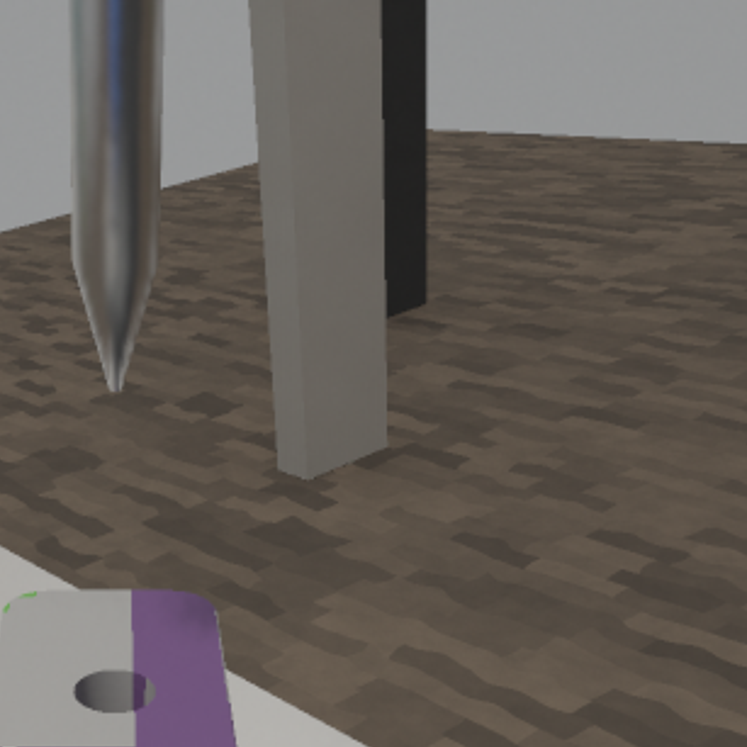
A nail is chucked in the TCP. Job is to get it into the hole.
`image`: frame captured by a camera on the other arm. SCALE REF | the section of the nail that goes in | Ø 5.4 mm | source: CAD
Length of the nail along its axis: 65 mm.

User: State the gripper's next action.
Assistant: It's lined up and straight, so guide it straight in.
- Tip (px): [115, 389]
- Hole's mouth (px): [114, 690]
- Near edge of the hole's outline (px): [114, 713]
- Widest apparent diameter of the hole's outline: 82 px
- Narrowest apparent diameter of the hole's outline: 43 px
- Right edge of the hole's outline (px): [155, 691]
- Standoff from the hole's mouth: 0.0235 m
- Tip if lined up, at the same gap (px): [115, 389]
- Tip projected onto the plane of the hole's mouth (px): [114, 690]
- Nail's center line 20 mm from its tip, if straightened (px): [116, 48]
